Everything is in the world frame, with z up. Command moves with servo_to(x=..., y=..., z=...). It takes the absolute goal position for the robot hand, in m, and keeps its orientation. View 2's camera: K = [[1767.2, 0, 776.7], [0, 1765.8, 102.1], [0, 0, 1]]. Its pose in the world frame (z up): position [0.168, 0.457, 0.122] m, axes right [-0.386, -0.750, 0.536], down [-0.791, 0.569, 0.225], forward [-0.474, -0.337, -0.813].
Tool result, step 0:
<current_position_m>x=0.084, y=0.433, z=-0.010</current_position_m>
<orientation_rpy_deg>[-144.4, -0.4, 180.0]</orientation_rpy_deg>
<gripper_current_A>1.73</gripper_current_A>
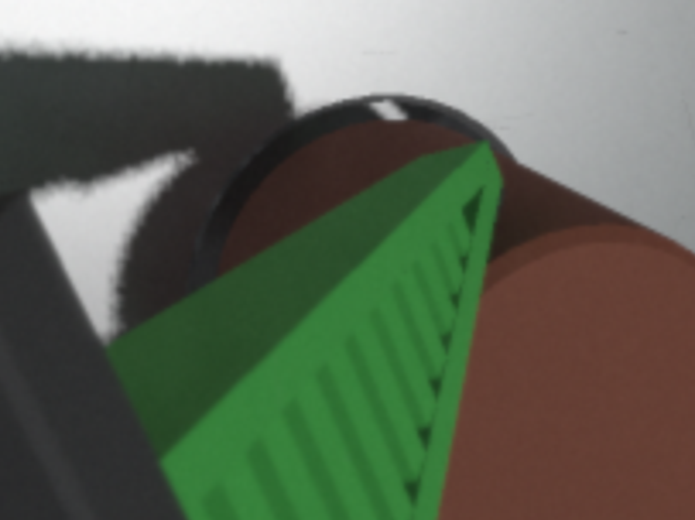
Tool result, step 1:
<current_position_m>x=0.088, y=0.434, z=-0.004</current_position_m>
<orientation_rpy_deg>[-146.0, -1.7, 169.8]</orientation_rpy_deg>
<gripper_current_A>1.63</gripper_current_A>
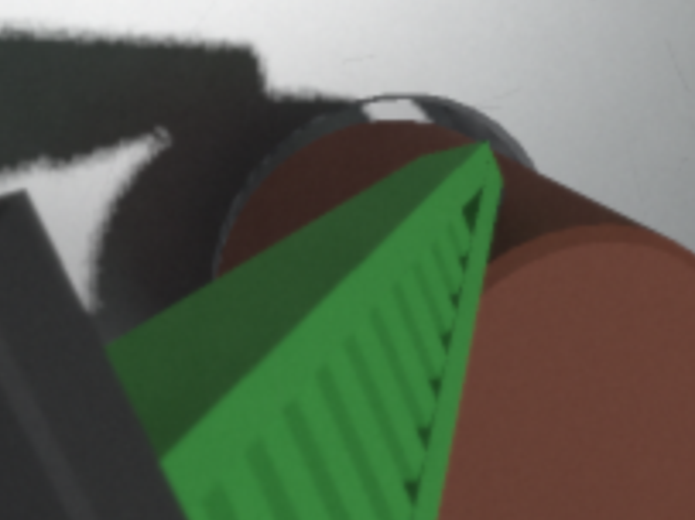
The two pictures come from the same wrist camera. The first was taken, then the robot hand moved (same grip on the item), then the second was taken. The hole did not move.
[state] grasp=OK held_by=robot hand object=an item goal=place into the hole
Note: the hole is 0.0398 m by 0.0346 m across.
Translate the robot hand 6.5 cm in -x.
servo_to(x=0.023, y=0.434, z=-0.004)
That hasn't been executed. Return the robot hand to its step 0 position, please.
servo_to(x=0.084, y=0.433, z=-0.010)
